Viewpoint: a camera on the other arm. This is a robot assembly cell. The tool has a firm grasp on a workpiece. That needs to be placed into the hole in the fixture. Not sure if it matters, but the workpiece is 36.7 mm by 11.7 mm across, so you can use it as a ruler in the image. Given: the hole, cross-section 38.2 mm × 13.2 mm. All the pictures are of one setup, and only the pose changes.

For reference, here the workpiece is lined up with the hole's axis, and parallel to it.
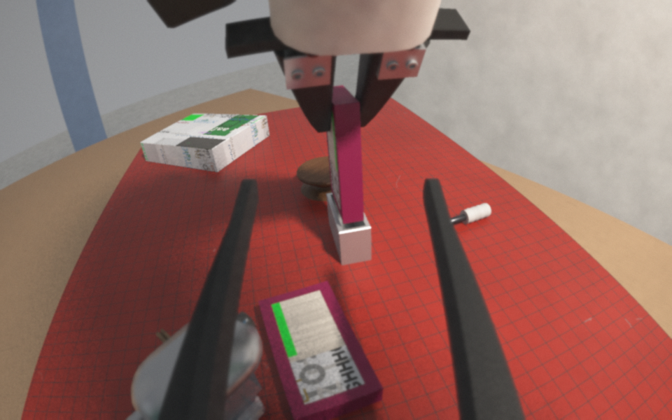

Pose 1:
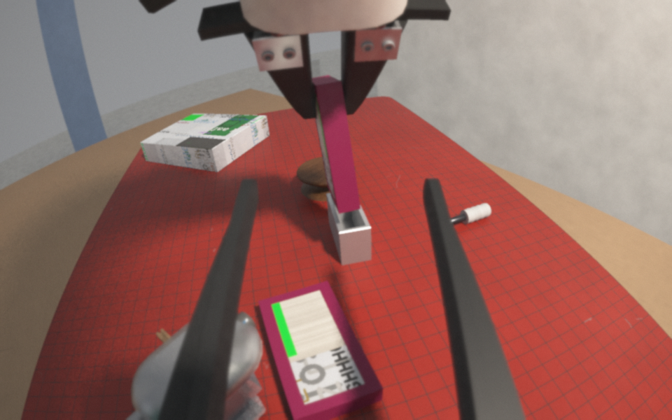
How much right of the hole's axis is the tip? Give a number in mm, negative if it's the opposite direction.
-1.8
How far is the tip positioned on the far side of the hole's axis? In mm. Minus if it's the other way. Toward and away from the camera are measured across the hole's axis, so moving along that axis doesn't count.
-4.6
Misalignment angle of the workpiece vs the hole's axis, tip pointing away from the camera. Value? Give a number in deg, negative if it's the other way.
-6
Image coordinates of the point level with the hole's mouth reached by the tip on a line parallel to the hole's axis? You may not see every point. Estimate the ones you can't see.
(344, 213)

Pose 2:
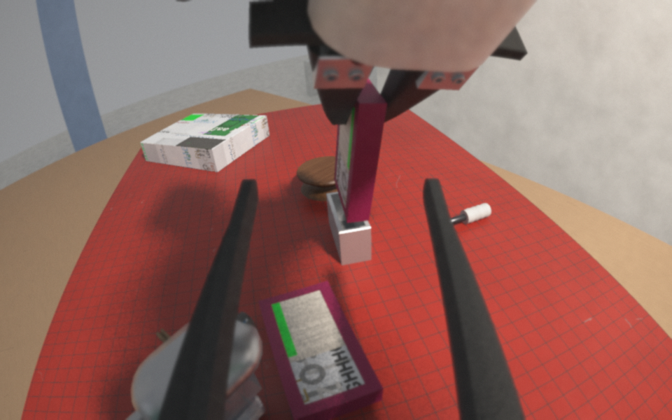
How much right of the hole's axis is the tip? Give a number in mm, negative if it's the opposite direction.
2.4
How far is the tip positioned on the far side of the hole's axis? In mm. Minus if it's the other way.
-8.5
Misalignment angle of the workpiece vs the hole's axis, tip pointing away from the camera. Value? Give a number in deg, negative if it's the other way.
8
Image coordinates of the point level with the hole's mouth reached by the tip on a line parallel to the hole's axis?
(351, 216)

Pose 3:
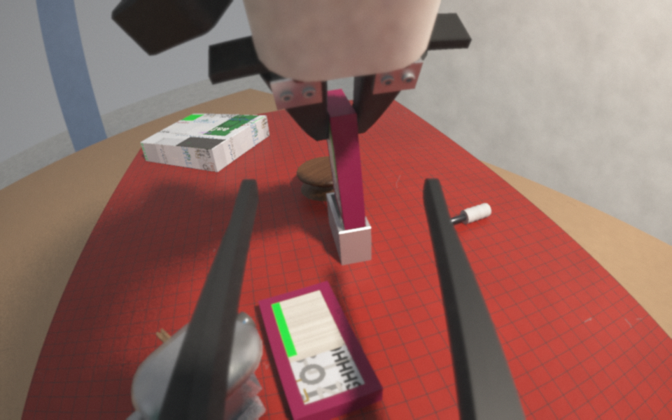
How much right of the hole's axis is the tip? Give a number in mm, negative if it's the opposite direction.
1.4
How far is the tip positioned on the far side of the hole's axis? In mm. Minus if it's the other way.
-2.7
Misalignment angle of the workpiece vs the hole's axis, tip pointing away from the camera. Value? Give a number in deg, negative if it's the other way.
4
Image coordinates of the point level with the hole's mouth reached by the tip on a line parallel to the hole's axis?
(349, 211)

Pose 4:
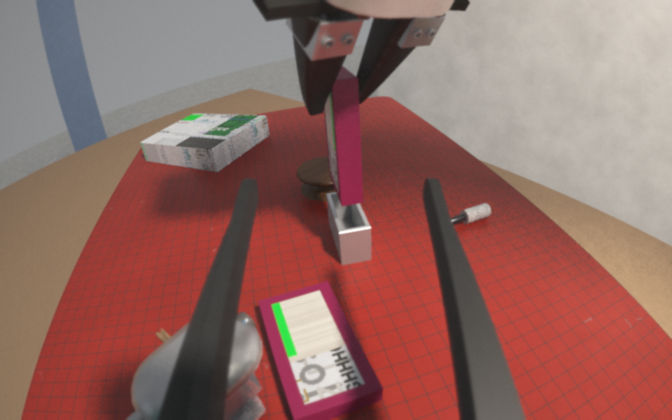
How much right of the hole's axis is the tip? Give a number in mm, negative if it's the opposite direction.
-0.2
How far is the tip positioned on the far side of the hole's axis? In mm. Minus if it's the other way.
-0.4
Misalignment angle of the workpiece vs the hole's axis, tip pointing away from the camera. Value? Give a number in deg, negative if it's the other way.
0
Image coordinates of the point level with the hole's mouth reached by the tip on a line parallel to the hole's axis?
(346, 209)

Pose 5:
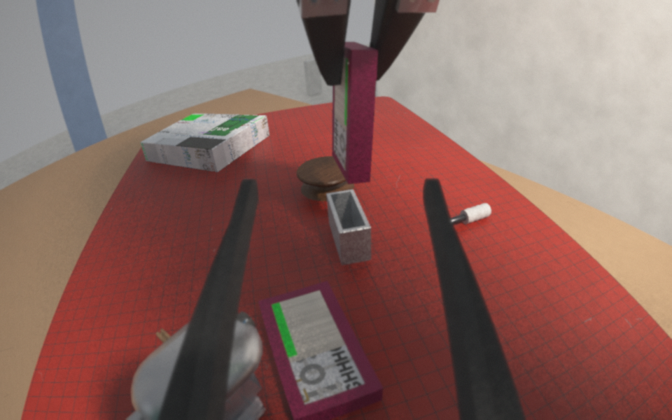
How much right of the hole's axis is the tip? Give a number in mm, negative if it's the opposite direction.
3.0
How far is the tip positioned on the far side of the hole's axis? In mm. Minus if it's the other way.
-1.0
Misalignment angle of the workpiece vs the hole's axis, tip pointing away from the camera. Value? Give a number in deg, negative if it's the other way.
-1
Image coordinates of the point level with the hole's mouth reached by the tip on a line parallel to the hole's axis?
(352, 209)

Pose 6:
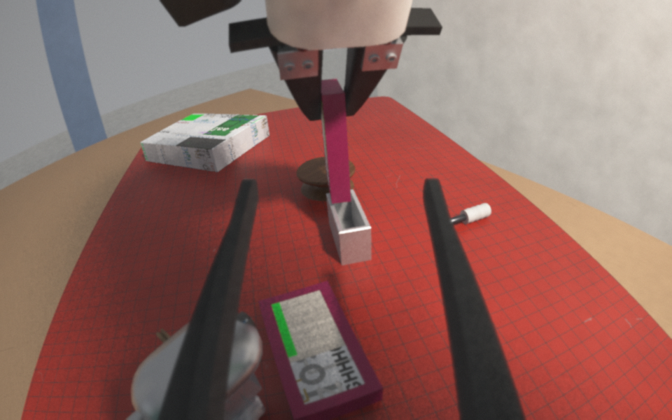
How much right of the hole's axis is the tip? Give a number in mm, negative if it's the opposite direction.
-4.5
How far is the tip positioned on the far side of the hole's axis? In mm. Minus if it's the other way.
21.8
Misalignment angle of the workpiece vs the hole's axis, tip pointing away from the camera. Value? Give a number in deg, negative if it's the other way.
0
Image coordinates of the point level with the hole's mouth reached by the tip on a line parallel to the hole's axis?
(338, 190)

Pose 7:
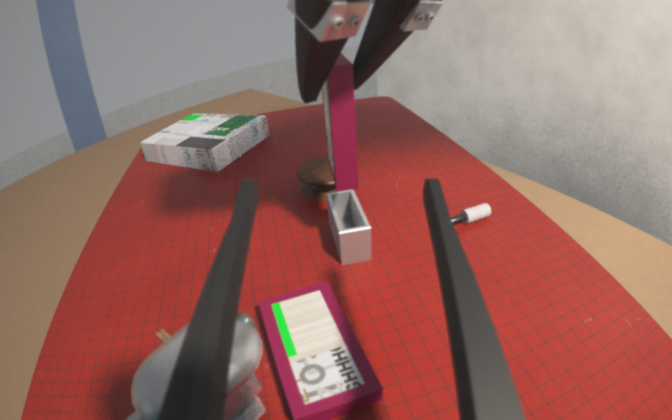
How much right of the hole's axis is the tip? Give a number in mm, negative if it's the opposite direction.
-1.3
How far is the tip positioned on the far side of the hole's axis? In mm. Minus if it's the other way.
5.0
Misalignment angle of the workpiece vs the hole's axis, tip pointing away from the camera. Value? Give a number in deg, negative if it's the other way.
2
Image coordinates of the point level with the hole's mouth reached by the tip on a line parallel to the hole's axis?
(344, 204)
